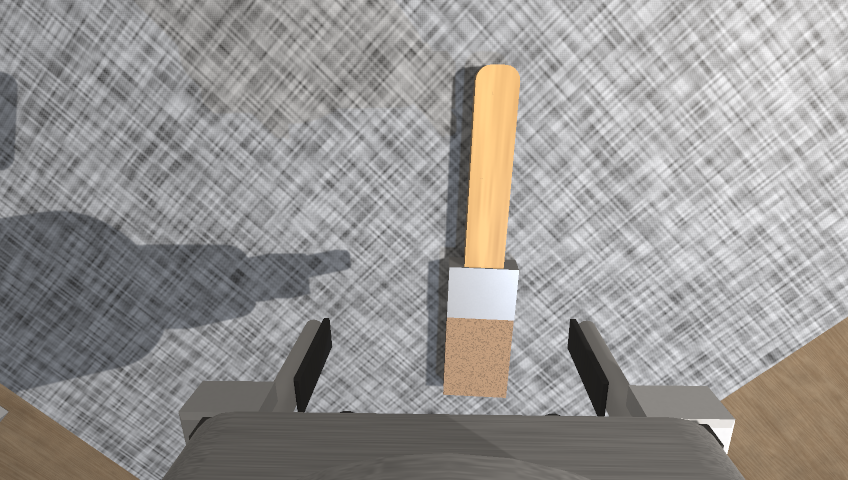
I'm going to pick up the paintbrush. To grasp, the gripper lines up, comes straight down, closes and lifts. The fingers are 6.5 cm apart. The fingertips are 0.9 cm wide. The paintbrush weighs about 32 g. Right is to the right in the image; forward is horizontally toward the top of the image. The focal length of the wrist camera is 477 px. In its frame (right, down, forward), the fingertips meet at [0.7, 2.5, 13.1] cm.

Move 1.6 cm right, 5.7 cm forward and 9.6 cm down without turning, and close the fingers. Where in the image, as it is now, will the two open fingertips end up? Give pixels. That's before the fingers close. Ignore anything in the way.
[411, 100] and [566, 98]

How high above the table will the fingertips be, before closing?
0.6 cm

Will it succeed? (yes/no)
yes

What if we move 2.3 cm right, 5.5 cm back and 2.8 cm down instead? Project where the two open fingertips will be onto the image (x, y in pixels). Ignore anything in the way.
[420, 426] and [600, 429]

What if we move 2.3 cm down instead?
[347, 296] and [551, 296]

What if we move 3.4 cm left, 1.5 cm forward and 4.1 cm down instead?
[258, 233] and [443, 232]
